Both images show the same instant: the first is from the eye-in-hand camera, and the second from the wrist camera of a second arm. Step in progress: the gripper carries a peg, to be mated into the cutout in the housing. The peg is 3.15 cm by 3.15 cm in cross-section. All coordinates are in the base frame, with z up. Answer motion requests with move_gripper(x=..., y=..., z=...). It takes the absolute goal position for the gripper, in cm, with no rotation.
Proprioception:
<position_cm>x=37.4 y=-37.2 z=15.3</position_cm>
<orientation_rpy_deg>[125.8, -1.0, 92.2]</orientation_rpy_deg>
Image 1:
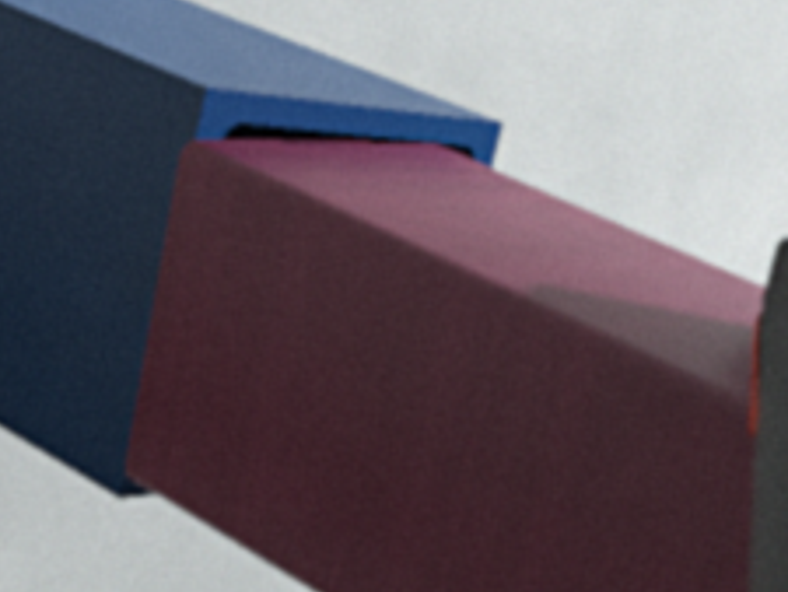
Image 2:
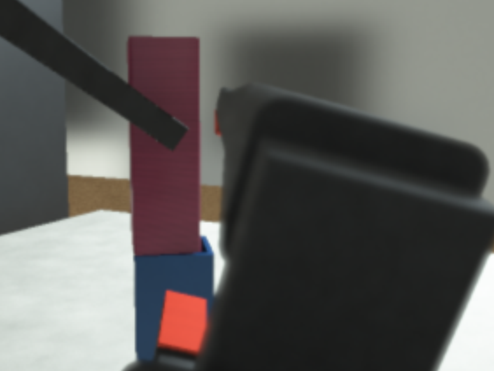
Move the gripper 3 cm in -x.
move_gripper(x=34.4, y=-37.2, z=15.3)
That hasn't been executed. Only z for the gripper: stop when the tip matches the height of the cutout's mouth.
move_gripper(x=37.4, y=-37.2, z=15.3)
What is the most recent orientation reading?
[125.8, -1.0, 92.2]
